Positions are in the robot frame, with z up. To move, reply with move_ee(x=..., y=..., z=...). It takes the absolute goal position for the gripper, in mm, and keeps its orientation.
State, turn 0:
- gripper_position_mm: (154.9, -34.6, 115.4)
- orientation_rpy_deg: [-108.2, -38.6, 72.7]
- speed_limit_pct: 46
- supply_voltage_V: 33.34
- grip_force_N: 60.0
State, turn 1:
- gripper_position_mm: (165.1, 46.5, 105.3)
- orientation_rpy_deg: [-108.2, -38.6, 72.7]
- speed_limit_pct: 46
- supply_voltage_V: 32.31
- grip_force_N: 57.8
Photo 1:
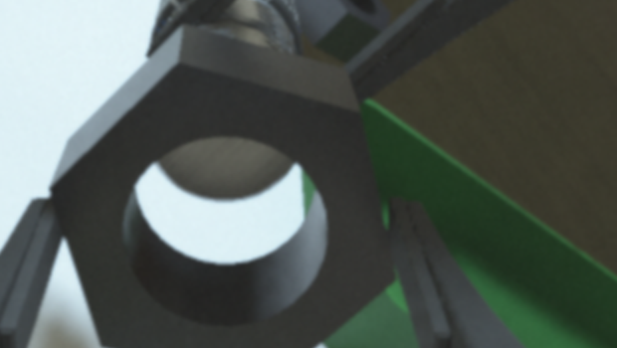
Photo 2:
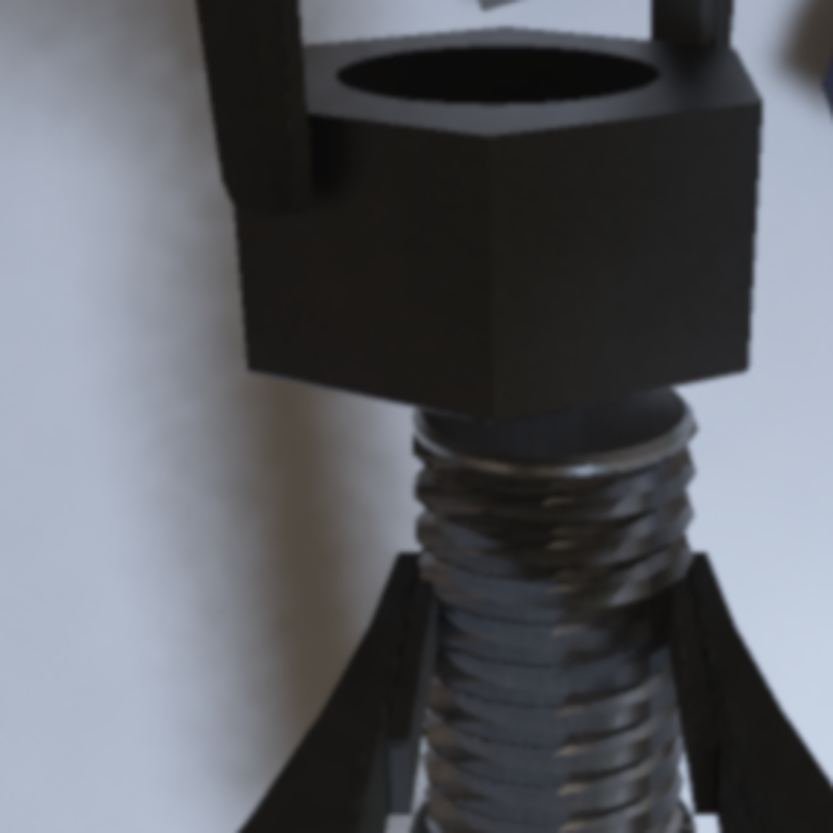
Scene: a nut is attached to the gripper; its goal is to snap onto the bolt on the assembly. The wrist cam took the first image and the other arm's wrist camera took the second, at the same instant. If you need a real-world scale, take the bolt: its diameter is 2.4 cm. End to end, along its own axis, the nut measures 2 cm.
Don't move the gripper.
move_ee(x=165.1, y=46.5, z=105.3)
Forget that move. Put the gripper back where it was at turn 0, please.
move_ee(x=154.9, y=-34.6, z=115.4)
